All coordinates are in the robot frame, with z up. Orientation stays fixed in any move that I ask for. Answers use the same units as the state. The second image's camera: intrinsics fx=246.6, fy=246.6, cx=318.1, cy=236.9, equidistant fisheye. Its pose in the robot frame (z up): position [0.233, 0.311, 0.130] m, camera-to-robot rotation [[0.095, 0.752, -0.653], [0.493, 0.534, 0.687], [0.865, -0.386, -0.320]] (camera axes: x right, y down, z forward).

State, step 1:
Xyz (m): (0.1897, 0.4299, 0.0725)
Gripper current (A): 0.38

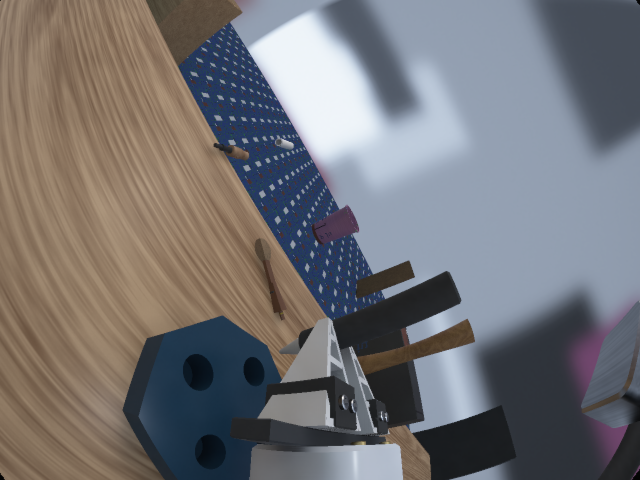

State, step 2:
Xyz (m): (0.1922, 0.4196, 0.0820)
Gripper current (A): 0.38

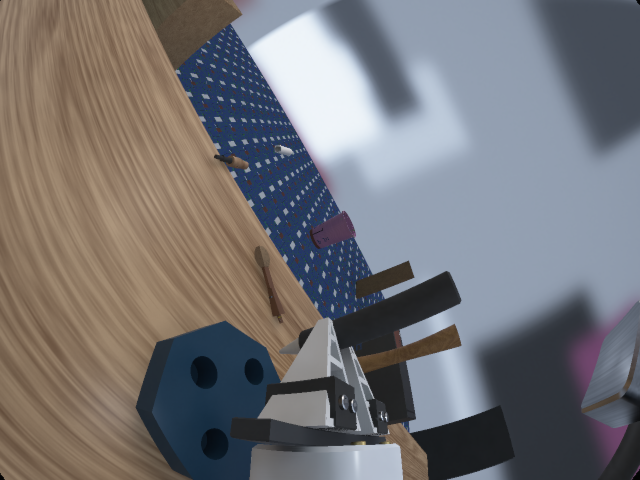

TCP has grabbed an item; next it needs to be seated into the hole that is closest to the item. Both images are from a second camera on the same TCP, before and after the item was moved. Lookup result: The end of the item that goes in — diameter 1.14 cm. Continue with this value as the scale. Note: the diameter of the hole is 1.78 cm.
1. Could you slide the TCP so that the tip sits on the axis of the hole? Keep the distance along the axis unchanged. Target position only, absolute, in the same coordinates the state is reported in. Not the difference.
(0.2003, 0.4257, 0.0820)
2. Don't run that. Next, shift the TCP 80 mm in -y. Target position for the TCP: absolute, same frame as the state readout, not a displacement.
(0.1922, 0.3396, 0.0820)
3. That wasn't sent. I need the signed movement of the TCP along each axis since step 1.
(0.0025, -0.0103, 0.0095)
